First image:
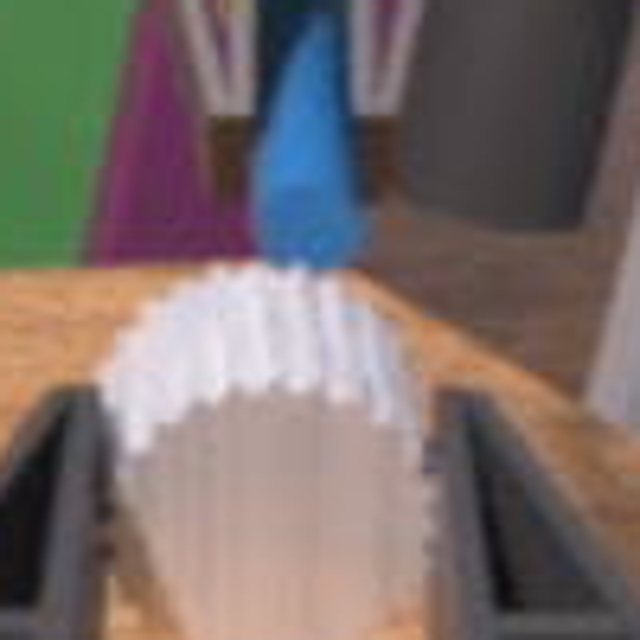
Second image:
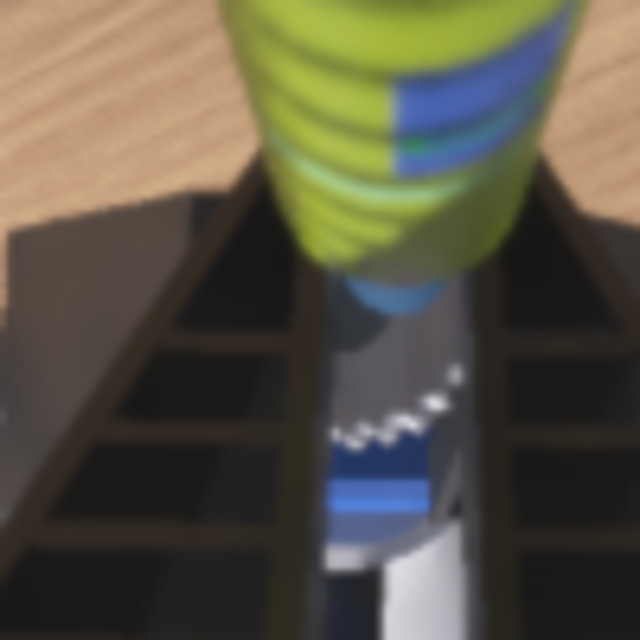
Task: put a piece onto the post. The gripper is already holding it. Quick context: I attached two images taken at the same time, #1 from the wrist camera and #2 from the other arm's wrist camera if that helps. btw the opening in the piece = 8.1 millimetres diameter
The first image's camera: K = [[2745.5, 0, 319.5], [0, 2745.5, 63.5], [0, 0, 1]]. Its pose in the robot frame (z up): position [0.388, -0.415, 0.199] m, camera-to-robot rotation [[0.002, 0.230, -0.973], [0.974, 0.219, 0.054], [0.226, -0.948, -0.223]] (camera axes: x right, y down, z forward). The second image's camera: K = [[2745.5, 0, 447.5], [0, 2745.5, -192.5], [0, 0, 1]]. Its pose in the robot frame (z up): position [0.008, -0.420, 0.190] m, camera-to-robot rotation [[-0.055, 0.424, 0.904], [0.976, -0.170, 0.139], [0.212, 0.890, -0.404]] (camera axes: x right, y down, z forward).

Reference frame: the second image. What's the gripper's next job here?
Swing the piece's rear end 3° left, pivoting on its leading end. Shift the piece 4 mm right and 1 mm up in the image. Then guide it straight on.
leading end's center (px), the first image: [253, 402]
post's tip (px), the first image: [306, 230]
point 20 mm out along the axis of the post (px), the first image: [315, 361]
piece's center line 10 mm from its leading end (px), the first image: [264, 482]
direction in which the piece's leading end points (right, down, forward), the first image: [-0.09, -0.38, 0.92]
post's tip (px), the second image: [398, 255]
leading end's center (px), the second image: [343, 299]
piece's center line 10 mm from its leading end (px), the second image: [351, 312]
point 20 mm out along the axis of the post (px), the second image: [398, 284]
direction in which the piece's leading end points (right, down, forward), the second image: [-0.04, -0.28, -0.96]
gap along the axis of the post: 27 mm
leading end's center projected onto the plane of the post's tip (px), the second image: [335, 263]
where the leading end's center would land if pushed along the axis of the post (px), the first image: [249, 223]
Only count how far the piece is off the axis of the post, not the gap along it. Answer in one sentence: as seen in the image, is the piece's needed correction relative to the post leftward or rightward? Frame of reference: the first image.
Its needed correction is rightward.
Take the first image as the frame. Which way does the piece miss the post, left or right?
left
